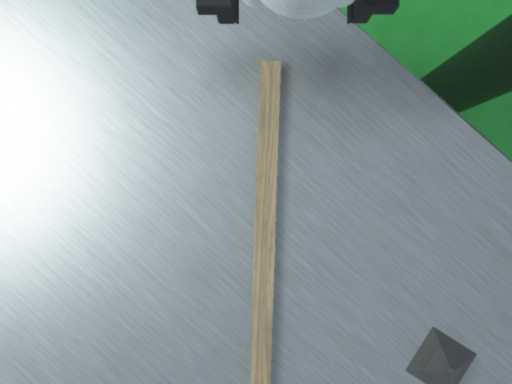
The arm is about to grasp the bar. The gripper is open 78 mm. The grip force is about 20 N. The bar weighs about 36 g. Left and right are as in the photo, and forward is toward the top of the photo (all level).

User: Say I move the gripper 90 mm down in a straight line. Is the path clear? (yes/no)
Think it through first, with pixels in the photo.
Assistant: Path of the gripper's tip: (292, 10) to (287, 36)
Height above the table: 107 mm to 18 mm
Nothing is in the way.
Answer: yes
